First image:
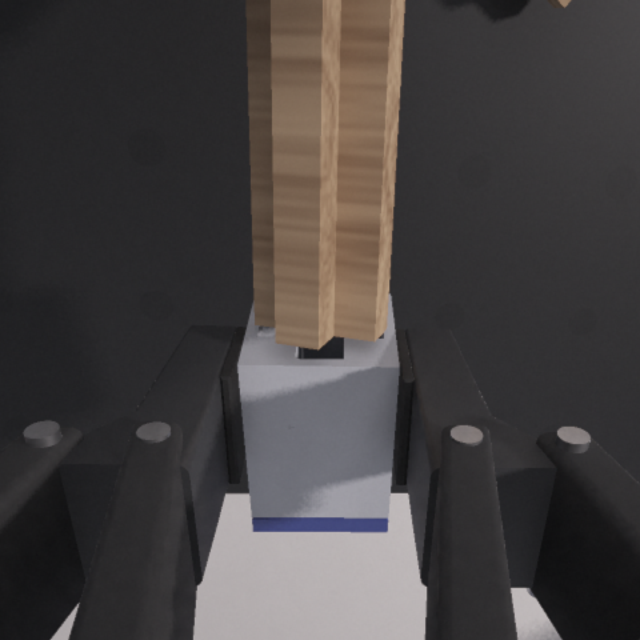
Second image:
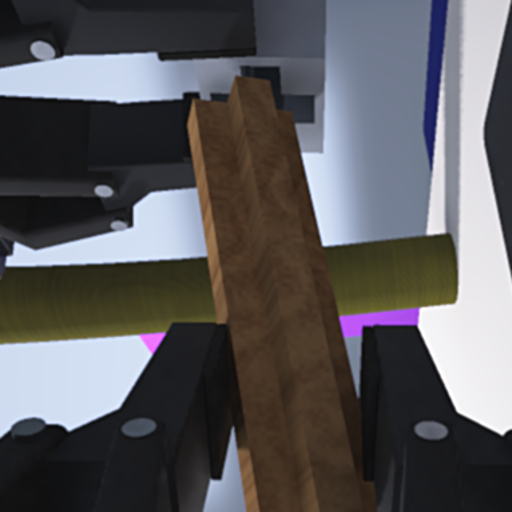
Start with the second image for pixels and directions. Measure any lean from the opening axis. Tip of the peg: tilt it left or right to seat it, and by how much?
Right by 11.4°
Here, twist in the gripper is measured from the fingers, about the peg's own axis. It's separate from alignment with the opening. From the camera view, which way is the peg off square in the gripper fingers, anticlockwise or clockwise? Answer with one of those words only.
clockwise
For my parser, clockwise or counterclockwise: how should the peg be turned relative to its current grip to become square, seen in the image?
counterclockwise
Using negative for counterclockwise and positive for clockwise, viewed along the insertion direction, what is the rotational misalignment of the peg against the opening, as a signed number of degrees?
+19.1°
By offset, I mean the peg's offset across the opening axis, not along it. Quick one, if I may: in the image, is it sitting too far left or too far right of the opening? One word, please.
left
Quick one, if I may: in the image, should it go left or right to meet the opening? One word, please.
right
